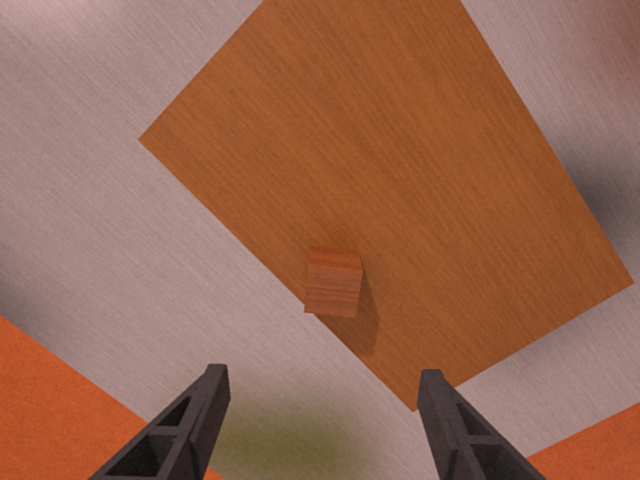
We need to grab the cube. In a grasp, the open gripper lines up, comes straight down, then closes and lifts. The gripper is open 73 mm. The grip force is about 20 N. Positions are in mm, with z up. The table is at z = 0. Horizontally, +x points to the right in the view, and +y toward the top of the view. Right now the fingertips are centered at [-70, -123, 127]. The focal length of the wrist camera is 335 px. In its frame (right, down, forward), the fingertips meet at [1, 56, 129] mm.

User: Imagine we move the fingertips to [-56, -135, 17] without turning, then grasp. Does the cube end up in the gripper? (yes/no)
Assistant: yes

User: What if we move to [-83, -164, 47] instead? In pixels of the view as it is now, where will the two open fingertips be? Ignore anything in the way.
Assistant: [249, 338] and [361, 341]

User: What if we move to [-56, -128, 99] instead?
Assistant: [276, 346] and [432, 350]

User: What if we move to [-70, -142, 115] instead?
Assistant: [240, 395] and [407, 400]
